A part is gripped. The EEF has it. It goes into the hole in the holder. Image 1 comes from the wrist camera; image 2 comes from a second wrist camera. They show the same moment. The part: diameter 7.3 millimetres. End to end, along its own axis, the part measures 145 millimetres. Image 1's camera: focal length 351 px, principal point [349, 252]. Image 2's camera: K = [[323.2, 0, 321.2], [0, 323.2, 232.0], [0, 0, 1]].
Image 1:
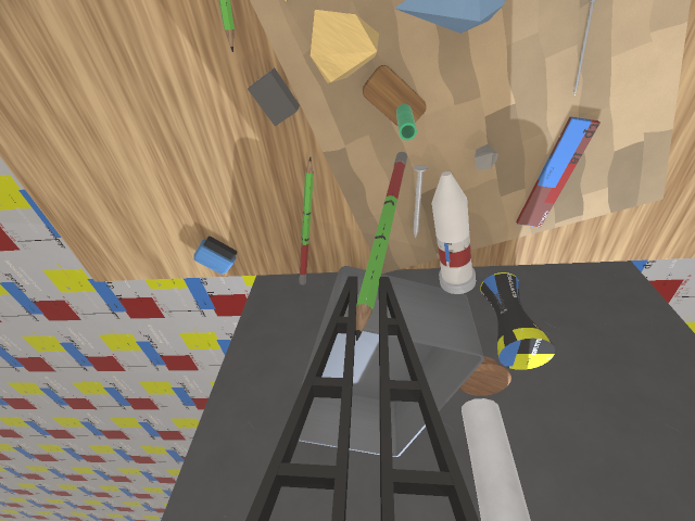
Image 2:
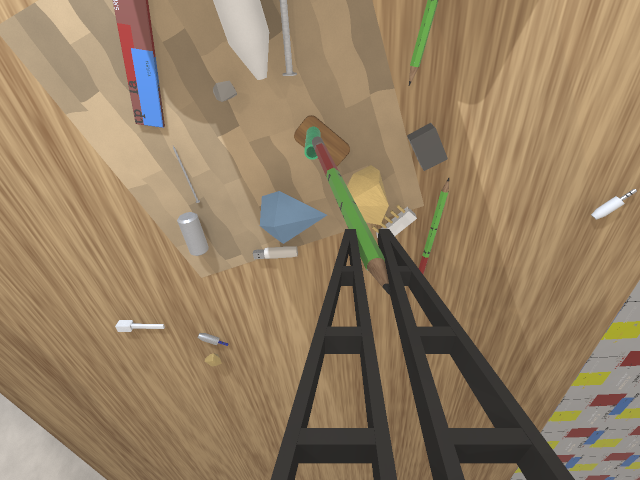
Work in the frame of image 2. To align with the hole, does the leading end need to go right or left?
left
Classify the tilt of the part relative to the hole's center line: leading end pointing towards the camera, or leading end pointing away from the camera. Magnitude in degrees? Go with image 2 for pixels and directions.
away, 2.1°
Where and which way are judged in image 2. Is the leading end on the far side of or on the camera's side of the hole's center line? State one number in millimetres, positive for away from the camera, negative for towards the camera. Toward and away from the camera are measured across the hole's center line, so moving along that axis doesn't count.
-12.0
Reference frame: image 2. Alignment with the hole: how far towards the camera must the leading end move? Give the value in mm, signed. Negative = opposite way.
-12.0
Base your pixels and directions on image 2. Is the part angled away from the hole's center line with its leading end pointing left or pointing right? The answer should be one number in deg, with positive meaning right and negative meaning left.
-9.2
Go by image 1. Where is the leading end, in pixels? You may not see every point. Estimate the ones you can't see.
[402, 156]
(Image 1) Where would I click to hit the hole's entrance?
[408, 131]
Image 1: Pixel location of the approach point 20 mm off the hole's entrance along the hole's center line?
[410, 143]
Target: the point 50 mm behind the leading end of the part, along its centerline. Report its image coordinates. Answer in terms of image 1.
[392, 196]
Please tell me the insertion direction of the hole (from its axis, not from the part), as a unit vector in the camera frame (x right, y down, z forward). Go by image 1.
[0.06, -0.63, 0.78]
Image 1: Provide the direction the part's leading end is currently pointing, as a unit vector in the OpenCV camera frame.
[0.22, -0.63, 0.74]
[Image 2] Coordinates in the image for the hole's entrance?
[312, 152]
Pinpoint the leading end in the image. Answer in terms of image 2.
[317, 141]
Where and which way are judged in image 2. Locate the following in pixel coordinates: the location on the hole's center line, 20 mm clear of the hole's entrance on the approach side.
[311, 163]
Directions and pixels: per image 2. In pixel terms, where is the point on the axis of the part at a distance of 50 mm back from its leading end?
[330, 170]
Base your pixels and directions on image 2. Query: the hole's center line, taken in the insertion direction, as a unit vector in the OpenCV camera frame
[0.00, -0.57, 0.82]
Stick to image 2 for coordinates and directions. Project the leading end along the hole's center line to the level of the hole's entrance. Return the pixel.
[317, 135]
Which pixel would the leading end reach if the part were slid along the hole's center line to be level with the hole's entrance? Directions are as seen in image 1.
[400, 149]
